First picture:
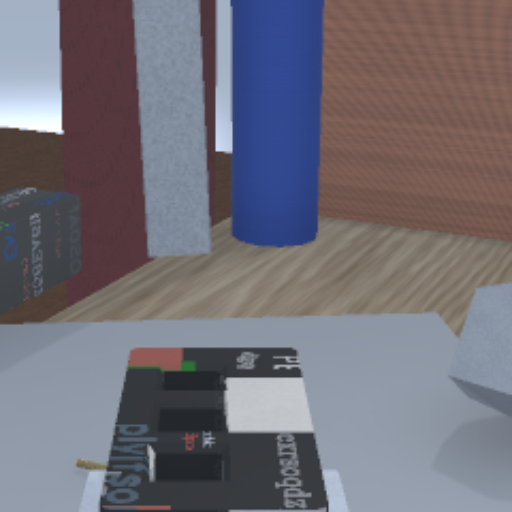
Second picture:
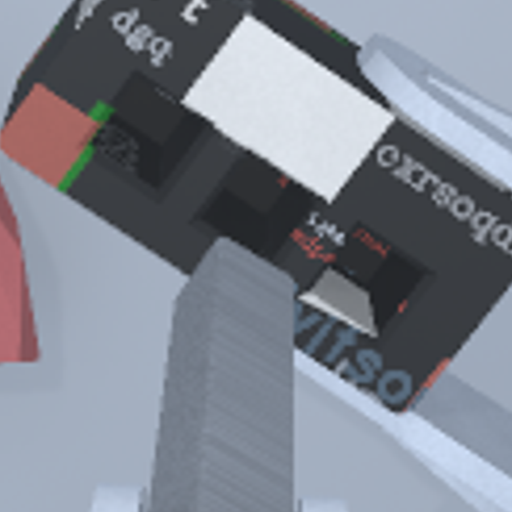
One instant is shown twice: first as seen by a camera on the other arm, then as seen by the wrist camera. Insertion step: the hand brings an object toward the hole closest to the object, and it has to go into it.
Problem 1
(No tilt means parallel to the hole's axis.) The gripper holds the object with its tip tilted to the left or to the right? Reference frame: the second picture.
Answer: The tip is tilted to the right.
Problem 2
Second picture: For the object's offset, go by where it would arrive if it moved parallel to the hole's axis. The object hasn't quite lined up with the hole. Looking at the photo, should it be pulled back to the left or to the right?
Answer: It should be pulled back to the right.
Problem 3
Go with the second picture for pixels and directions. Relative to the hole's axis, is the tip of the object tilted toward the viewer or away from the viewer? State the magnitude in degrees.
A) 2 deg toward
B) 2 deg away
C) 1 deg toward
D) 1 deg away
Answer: A
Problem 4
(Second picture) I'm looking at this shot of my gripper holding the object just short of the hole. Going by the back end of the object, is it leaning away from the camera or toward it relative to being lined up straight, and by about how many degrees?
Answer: Away from the camera, 2°
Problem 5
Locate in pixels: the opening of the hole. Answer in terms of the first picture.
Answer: (190,415)
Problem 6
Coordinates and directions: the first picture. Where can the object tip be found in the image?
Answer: (179,247)
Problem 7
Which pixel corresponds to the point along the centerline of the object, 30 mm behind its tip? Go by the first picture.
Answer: (169,61)
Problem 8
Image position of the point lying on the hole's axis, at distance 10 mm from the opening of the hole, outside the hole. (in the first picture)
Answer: (189,358)
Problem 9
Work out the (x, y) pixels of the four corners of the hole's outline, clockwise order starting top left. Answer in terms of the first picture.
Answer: (159,402), (221,402), (221,428), (156,428)
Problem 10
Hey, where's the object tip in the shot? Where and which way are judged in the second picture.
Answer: (233,291)
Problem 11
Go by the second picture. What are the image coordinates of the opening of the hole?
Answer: (259,212)
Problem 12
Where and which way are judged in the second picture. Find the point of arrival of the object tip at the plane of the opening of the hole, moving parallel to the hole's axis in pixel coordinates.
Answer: (232,210)
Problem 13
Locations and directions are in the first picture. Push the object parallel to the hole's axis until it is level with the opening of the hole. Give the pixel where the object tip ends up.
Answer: (180,408)
